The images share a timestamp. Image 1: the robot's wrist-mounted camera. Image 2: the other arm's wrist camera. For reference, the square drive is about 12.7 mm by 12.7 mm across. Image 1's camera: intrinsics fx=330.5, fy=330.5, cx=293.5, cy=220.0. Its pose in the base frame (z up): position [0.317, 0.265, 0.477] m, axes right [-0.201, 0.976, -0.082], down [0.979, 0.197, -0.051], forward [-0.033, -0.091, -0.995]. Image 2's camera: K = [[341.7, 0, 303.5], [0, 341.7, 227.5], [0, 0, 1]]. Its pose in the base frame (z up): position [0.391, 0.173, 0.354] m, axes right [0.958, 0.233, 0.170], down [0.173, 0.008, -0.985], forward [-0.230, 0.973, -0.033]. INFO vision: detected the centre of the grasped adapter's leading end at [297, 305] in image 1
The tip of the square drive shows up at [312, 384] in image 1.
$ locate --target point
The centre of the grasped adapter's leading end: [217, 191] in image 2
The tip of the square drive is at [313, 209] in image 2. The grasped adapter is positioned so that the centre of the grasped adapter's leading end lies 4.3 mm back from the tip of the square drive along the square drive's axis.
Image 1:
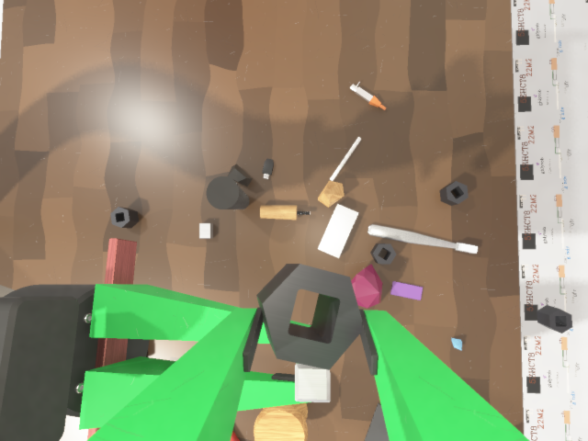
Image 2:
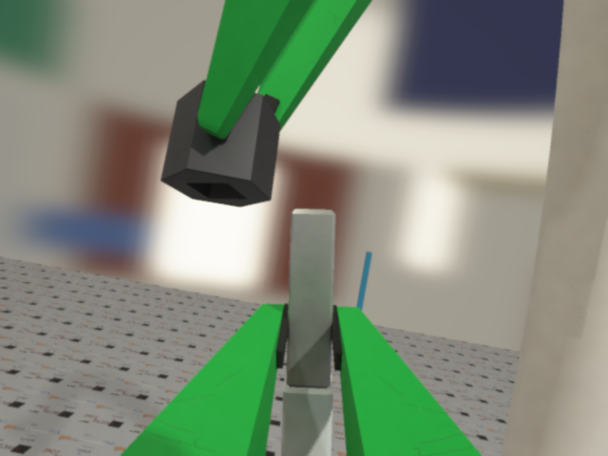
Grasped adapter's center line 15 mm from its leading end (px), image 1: [307, 311]
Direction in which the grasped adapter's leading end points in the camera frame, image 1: [-0.18, 0.12, 0.98]
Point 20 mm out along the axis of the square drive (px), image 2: [315, 142]
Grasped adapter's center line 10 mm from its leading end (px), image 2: [223, 159]
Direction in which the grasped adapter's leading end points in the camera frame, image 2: [-0.10, 0.97, -0.23]
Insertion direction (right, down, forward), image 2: [-0.03, 1.00, 0.03]
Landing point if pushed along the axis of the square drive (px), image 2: [217, 206]
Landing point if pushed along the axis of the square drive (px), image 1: [298, 304]

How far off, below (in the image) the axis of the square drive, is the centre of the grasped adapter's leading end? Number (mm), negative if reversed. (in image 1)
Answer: -27

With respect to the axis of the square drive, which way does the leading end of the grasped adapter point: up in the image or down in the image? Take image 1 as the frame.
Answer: Up

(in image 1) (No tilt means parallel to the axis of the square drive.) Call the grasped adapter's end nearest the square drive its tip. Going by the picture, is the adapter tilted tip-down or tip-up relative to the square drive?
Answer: tip-up

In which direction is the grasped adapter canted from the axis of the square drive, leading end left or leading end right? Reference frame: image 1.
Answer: Left

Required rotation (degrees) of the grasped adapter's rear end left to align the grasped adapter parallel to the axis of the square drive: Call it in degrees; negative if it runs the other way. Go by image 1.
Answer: 15.0

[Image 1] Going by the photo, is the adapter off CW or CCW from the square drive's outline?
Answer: It's off 14.0° CW.

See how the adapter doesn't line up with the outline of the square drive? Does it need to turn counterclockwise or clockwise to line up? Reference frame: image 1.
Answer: counterclockwise
